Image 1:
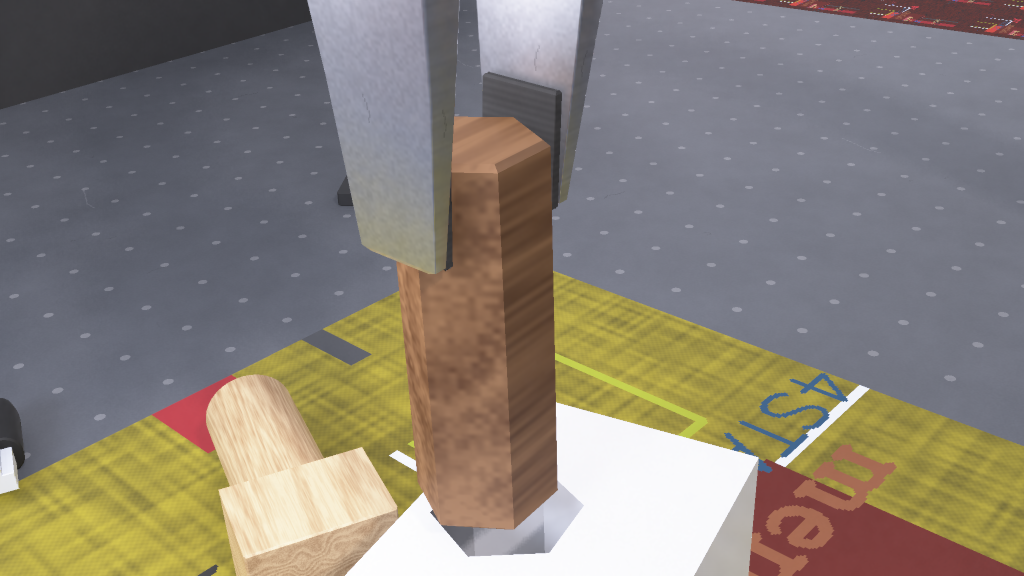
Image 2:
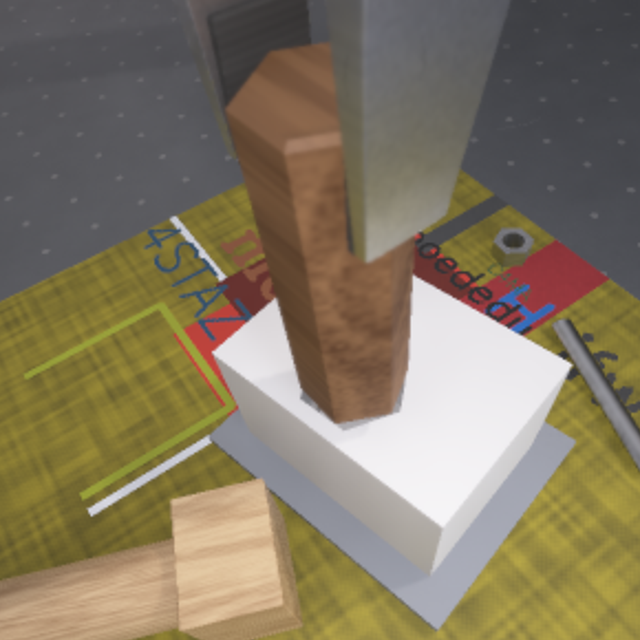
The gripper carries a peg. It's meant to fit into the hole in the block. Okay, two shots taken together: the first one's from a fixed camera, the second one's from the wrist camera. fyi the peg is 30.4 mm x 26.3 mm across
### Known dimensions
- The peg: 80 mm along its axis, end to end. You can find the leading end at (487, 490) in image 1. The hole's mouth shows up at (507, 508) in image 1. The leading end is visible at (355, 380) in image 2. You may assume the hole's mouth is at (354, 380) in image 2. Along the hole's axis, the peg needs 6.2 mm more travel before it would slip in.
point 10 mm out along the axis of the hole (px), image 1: (505, 472)
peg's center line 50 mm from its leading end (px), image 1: (475, 285)
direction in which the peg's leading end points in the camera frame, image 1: [0.04, 0.88, 0.47]
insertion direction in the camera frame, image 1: [0.04, 0.88, 0.47]
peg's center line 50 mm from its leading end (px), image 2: (340, 240)
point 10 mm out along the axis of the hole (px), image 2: (352, 360)
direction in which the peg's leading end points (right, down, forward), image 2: [0.06, 0.49, 0.87]
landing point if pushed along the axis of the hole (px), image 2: (356, 392)
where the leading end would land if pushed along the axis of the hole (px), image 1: (488, 513)
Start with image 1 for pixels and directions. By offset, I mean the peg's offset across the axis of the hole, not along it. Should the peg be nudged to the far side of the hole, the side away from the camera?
Yes
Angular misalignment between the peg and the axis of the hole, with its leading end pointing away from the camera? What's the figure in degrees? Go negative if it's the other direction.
0
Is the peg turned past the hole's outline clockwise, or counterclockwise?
clockwise
